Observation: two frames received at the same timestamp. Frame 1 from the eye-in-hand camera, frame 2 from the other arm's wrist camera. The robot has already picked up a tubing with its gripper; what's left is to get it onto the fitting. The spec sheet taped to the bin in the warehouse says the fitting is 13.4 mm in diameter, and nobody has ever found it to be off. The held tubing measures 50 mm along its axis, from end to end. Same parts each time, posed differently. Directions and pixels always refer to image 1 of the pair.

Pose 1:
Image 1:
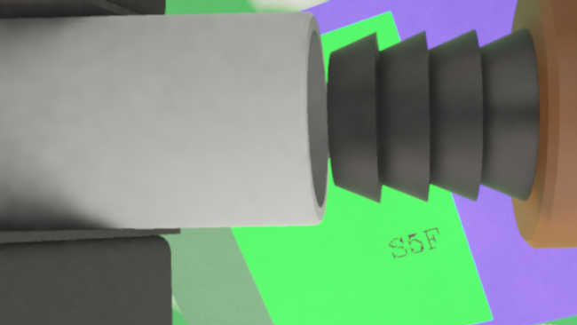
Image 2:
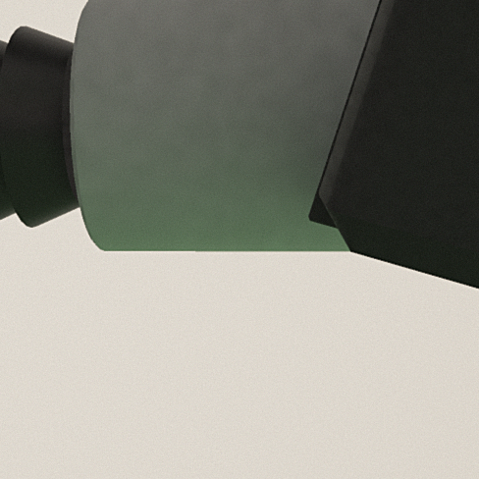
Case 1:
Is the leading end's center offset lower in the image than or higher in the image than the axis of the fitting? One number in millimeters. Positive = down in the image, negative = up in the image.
0.0
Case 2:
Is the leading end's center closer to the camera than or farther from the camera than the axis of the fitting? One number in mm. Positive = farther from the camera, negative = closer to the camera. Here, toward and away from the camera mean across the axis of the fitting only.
0.0
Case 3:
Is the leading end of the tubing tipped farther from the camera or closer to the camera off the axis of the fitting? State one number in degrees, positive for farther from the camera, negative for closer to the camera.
0
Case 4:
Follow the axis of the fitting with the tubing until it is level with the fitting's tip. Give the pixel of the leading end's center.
(333, 119)
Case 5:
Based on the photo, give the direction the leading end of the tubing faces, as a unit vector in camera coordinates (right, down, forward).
[1.00, -0.02, -0.01]

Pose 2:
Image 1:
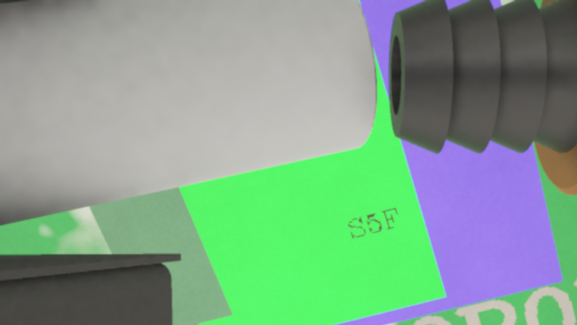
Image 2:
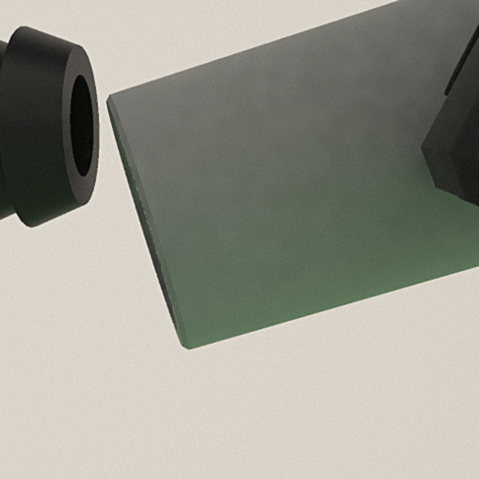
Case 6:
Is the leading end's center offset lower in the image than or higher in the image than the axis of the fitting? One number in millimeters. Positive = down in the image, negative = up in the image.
-1.3
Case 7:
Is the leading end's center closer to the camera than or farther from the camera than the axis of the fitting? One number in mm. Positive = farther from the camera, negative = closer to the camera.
6.6
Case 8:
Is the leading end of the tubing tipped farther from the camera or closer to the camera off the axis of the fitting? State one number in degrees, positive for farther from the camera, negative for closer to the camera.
18
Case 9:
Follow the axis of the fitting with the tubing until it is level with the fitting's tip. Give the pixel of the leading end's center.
(386, 61)
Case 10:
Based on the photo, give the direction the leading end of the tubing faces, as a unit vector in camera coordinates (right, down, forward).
[0.89, -0.24, 0.39]

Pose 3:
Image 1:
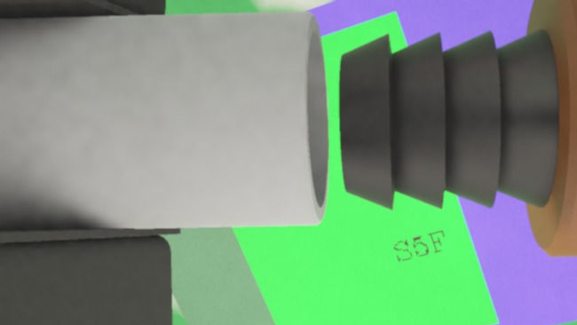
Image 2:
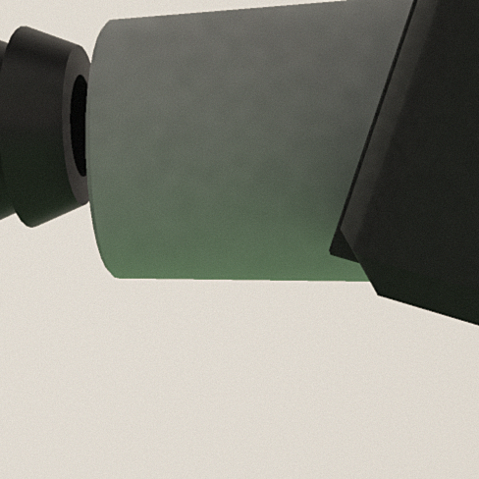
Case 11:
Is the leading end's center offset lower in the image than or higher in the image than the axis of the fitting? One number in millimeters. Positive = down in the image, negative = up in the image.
-0.3
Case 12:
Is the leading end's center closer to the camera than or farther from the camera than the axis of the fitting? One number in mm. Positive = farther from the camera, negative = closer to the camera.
1.8
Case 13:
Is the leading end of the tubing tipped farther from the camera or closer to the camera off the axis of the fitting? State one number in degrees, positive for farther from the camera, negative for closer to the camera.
0
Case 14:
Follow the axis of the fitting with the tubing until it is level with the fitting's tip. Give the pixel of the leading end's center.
(346, 119)
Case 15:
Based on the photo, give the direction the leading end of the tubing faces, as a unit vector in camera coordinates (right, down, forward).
[1.00, -0.02, -0.01]

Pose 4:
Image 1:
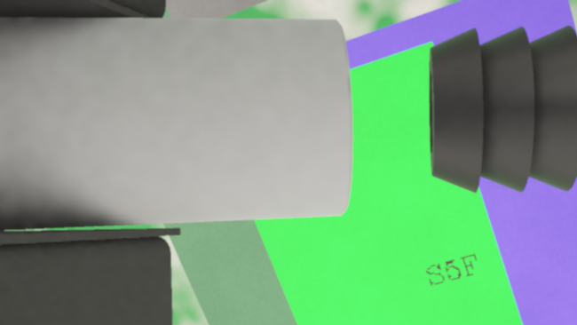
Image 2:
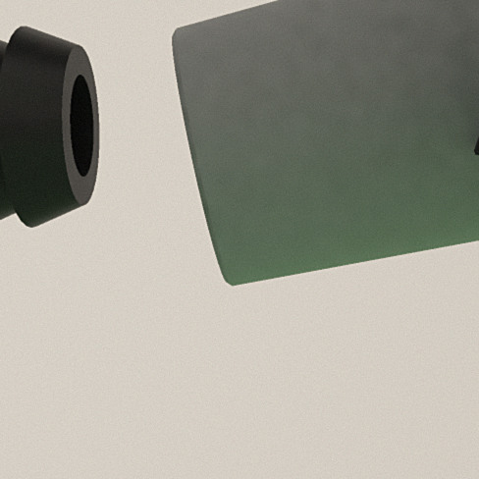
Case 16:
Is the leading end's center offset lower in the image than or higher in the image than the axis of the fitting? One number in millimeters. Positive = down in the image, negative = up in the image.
0.4
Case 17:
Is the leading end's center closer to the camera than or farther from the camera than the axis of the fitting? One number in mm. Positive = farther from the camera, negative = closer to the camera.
2.4
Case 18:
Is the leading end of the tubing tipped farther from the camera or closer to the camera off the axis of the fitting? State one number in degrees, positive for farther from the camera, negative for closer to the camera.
12
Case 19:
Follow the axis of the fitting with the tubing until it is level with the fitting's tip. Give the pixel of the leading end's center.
(430, 117)
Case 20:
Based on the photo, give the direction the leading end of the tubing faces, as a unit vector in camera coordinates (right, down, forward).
[0.98, -0.05, 0.19]

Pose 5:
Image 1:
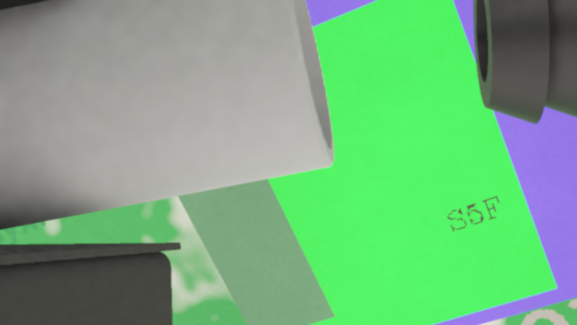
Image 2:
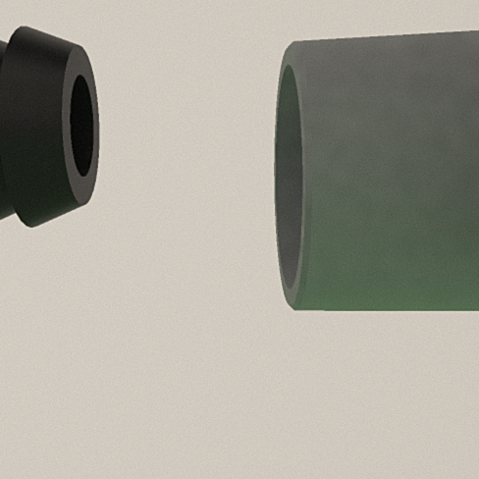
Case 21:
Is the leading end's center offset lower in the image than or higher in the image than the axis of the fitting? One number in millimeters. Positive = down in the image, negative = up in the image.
0.9
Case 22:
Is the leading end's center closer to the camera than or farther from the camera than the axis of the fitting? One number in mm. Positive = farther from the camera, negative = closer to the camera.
3.6
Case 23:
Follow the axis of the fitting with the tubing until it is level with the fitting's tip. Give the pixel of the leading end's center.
(476, 49)
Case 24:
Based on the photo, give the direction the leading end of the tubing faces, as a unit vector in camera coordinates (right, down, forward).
[0.98, -0.19, -0.01]
